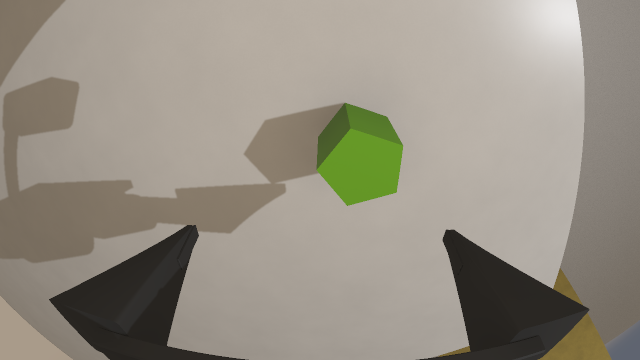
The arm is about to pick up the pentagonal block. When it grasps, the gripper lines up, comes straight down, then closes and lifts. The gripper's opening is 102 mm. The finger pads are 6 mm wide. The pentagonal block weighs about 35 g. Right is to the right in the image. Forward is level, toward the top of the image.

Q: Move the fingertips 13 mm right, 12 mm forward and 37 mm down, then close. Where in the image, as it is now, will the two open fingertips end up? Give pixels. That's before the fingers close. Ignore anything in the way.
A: [243, 161] and [449, 165]

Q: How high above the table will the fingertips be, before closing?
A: 30 mm

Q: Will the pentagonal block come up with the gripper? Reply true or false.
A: true

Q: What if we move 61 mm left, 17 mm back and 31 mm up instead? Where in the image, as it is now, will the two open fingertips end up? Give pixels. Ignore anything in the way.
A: [78, 290] and [291, 326]

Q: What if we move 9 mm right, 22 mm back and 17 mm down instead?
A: [236, 240] and [439, 242]

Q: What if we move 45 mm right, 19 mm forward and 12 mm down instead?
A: [305, 176] and [528, 181]
